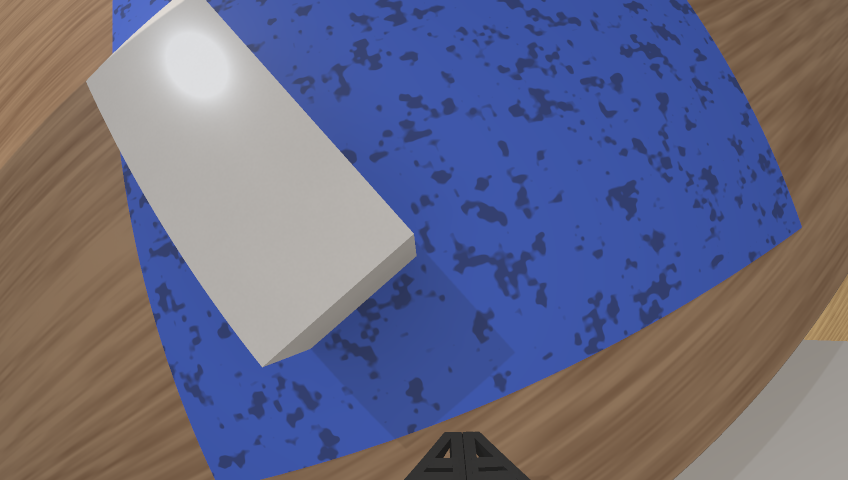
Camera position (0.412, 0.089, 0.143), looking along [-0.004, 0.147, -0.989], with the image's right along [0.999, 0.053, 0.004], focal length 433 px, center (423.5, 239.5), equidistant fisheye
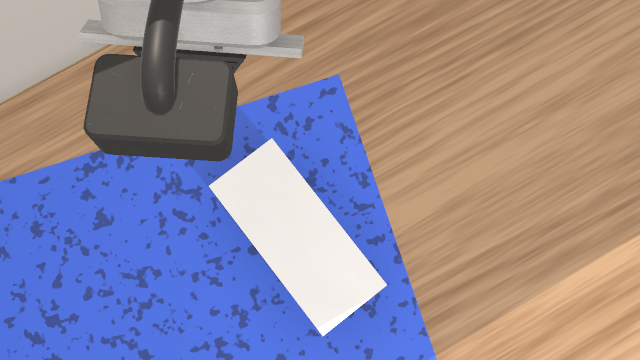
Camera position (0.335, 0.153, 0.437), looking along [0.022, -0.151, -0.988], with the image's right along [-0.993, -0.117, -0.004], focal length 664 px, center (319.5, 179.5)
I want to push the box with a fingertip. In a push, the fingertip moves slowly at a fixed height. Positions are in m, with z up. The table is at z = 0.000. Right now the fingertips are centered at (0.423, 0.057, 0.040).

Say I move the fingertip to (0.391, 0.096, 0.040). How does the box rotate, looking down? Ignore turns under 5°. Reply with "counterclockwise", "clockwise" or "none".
none
